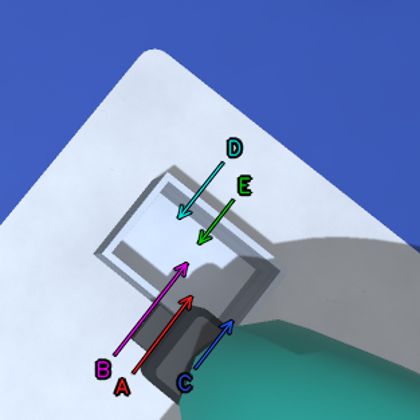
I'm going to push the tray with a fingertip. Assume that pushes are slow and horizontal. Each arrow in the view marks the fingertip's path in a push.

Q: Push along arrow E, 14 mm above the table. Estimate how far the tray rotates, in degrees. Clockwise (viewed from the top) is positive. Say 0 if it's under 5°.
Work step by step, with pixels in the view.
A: The push goes from (233, 200) to (199, 242).
In the view, it goes mostly down.
The center of mass is at (184, 261).
The push's line passes through the center of mass.
Pushing down, through the center of mass, slides it with almost no turn.
Answer: 0
